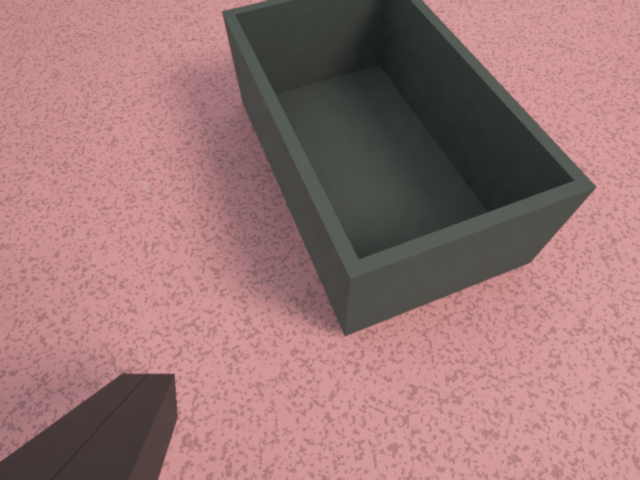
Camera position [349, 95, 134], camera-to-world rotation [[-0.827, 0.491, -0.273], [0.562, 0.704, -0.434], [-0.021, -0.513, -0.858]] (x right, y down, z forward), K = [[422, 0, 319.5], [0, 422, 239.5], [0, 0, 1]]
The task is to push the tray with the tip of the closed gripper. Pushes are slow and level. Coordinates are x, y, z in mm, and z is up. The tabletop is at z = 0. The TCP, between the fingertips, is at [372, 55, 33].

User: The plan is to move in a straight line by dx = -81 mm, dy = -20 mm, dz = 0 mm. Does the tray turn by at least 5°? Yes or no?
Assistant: Yes

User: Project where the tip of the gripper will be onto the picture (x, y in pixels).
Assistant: [374, 179]

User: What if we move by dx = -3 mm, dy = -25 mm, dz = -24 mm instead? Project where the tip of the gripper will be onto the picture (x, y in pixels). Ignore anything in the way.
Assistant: [159, 331]

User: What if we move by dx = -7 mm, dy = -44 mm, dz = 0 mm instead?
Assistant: [116, 241]

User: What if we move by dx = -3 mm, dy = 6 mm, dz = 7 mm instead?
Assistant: [164, 402]

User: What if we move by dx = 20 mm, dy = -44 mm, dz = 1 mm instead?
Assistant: [15, 293]

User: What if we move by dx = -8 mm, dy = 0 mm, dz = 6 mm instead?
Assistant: [177, 364]
